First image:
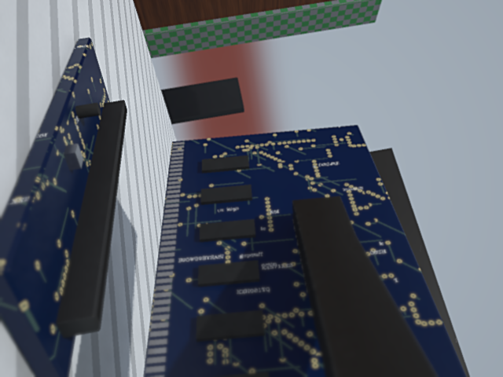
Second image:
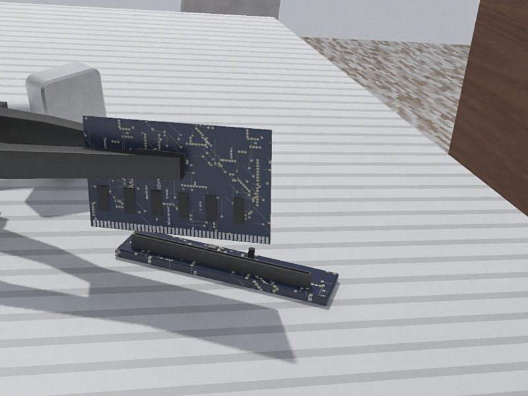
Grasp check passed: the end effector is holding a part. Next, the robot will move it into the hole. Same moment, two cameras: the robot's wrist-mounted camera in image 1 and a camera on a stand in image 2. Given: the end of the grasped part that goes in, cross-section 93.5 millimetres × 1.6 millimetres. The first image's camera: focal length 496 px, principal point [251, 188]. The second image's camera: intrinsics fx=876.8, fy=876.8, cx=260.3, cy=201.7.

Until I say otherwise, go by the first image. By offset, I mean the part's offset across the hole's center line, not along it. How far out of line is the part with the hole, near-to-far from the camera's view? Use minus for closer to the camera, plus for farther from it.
-10.7 mm
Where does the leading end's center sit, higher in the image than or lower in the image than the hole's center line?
lower
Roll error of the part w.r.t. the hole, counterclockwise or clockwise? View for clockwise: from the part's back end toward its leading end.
counterclockwise
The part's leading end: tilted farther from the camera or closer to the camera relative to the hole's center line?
farther
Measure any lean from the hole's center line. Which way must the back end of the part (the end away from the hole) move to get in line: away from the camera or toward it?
Away from the camera
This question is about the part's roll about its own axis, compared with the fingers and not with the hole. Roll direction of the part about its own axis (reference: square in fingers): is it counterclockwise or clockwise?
counterclockwise
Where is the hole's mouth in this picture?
[116, 181]
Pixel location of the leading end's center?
[159, 249]
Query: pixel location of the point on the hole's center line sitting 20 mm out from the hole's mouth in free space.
[191, 168]
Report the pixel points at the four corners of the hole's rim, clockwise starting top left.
[124, 106], [126, 111], [100, 313], [98, 307]
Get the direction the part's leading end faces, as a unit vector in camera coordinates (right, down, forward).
[-1.00, 0.09, 0.00]
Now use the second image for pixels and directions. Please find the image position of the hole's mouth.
[220, 253]
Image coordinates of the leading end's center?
[179, 234]
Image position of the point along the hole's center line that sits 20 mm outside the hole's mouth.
[224, 217]
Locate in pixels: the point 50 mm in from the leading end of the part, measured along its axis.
[176, 140]
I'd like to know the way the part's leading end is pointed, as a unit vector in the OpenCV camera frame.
[-0.01, 0.92, 0.40]
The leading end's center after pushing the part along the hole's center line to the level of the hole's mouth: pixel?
[177, 251]
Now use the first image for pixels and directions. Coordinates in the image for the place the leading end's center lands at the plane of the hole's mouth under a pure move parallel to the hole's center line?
[120, 257]
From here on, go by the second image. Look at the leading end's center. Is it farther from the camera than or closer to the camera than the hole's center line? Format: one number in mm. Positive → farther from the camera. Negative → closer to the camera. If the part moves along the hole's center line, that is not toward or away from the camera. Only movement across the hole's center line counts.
-2.8
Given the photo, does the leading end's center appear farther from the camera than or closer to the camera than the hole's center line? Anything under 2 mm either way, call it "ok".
closer
